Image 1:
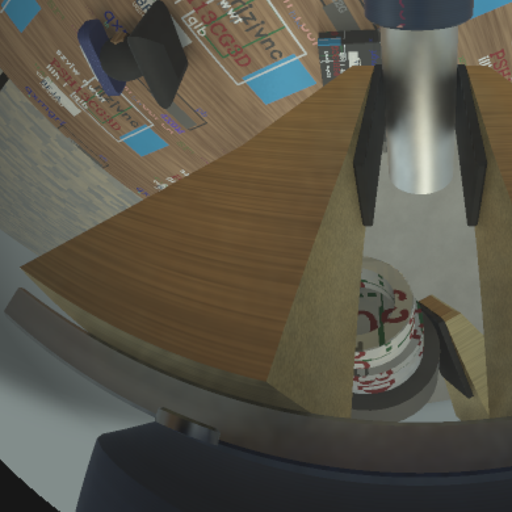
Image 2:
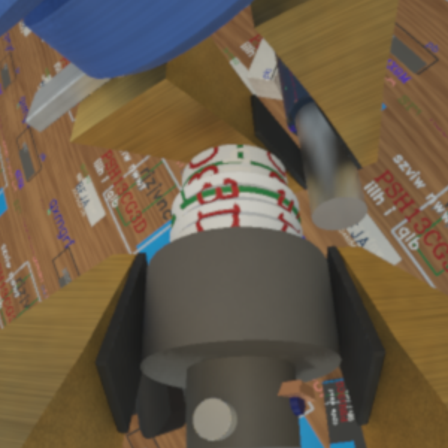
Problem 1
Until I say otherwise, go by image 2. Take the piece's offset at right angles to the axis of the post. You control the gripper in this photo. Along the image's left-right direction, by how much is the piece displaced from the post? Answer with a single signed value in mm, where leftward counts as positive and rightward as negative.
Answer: +26 mm
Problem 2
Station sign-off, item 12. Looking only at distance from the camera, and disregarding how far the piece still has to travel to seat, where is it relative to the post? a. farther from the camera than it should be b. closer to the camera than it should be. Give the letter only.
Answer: b
